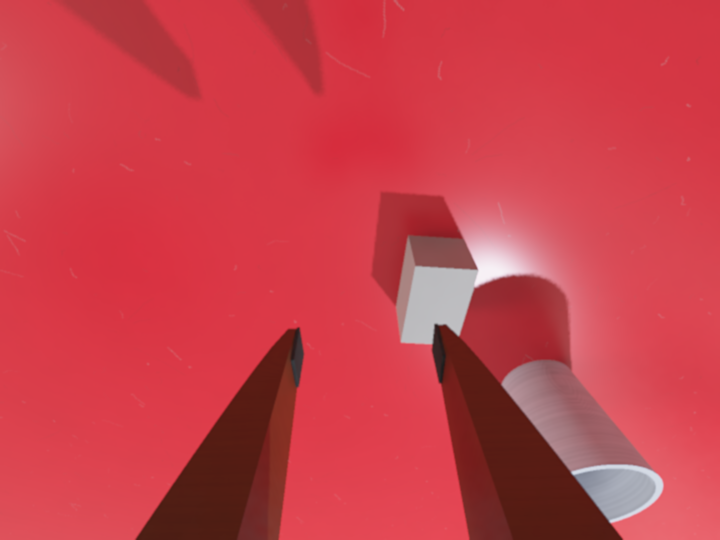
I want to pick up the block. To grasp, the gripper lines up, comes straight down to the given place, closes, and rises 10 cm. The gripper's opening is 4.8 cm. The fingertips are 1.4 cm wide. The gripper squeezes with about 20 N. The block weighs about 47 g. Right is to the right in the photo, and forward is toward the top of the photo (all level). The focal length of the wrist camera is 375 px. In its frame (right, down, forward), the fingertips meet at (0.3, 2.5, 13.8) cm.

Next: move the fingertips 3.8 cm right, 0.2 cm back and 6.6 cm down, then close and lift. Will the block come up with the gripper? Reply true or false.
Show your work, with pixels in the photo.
Open fingertips: (391, 251) and (484, 248)
Their height above the table: 1.9 cm
Way in: clear.
The fingers overlap it by 1.2 cm from their tips.
Width at the pads: 3.1 cm
Once gripped, the pads press on it head-on.
Weight: about 47 g
Center of mass: (432, 291), 2.5 cm horizontally from the middle of where it's gripped
The pads can hold that.
Answer: true

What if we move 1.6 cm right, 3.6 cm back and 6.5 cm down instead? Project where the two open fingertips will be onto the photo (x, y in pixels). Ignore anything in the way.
(349, 303) and (434, 301)

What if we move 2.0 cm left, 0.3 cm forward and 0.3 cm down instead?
(248, 329) and (376, 325)
